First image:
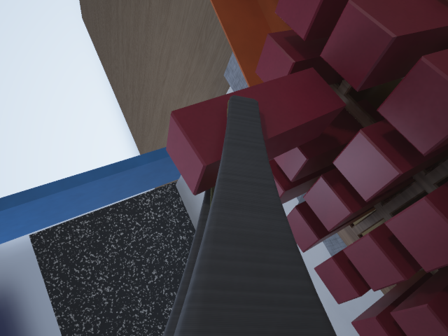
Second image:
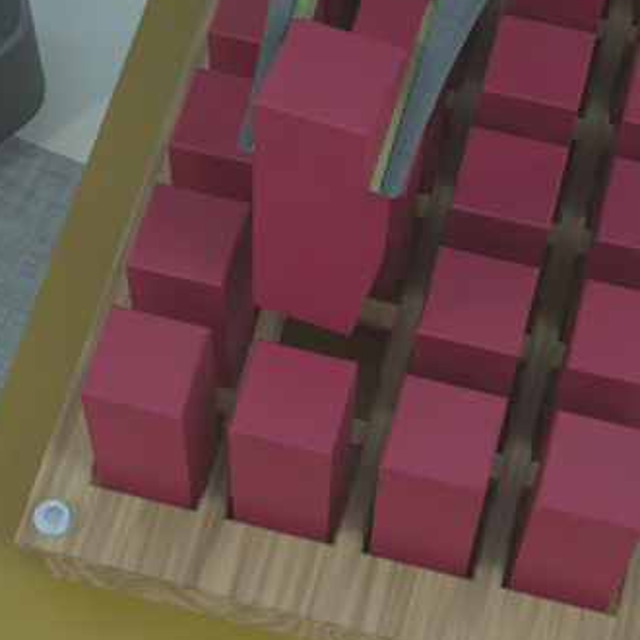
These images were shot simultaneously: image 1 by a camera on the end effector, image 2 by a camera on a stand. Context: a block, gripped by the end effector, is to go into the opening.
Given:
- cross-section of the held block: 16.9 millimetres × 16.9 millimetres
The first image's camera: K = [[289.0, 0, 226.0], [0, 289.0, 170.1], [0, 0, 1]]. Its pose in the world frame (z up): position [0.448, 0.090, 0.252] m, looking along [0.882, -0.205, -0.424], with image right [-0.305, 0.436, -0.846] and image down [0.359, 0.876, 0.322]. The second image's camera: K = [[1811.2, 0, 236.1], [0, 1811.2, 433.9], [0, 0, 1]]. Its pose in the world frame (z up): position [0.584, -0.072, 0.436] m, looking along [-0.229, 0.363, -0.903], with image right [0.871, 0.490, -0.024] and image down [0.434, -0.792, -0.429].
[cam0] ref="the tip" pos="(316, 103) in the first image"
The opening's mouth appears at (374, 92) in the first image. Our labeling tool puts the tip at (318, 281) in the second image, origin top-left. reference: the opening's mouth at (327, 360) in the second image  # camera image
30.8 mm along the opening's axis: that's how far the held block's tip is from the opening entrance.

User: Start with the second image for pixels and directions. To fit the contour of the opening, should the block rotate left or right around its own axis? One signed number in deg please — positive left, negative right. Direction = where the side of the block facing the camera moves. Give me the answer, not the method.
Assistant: -5.6
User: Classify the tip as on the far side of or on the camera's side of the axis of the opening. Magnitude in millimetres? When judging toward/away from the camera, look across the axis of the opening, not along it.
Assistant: Camera's side, 1.7 mm
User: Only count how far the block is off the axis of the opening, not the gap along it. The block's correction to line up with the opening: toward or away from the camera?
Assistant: Away
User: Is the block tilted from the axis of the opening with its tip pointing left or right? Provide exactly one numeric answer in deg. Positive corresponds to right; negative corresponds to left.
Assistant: -0.7
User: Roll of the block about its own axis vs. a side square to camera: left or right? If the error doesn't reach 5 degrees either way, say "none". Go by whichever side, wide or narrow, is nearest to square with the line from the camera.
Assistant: Left
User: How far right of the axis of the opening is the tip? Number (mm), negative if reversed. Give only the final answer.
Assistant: -2.0
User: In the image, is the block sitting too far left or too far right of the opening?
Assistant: Left
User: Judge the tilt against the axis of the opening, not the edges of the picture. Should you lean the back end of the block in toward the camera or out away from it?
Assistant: toward
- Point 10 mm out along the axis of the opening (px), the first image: (357, 97)
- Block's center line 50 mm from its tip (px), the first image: (189, 153)
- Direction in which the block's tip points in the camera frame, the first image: [0.81, -0.37, 0.45]
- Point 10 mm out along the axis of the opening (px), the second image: (328, 333)
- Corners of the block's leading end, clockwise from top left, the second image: (290, 230), (379, 258), (347, 334), (256, 304)
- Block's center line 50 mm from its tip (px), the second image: (330, 82)
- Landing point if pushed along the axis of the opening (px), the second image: (315, 367)
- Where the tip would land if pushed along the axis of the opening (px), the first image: (373, 85)
